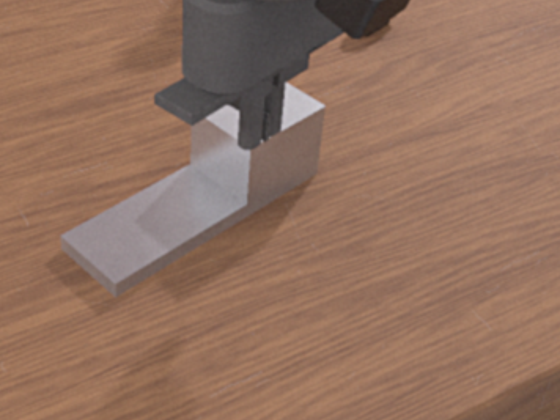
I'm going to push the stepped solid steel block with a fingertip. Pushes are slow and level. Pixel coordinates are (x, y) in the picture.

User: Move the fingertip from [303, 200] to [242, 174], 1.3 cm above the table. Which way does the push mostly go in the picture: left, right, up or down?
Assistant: left

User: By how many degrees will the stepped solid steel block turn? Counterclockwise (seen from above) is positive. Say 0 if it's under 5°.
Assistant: 0
